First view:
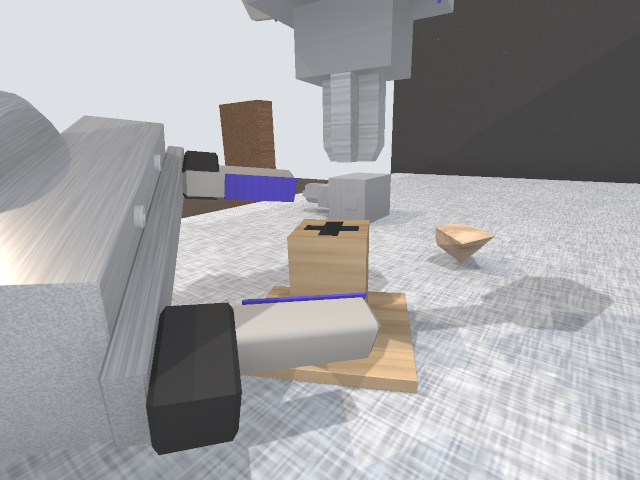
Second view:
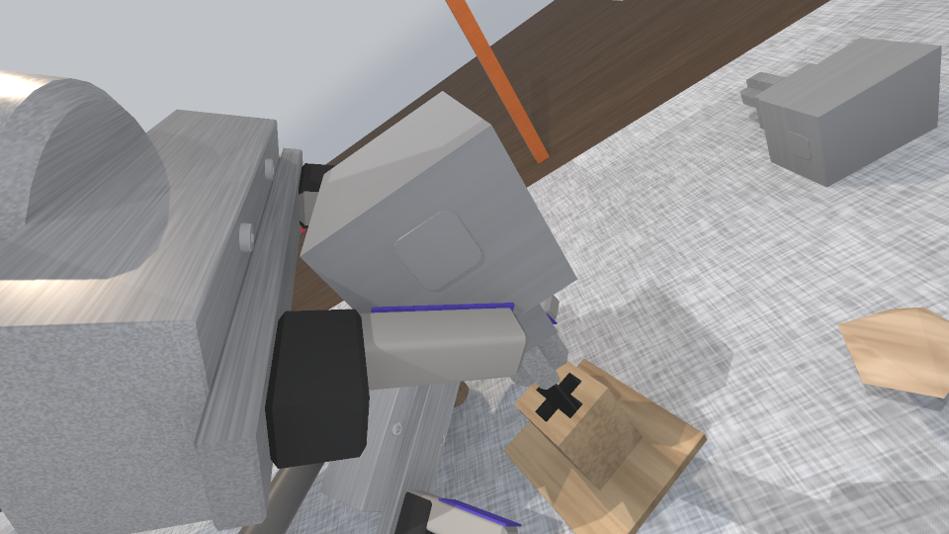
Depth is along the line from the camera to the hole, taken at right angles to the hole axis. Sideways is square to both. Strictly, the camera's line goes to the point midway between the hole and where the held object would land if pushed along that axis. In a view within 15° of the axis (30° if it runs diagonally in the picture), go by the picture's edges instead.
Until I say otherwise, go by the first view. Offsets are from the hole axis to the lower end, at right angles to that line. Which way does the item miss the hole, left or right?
right
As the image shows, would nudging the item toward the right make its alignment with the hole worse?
Yes
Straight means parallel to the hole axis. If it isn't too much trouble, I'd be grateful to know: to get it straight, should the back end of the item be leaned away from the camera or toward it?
Toward
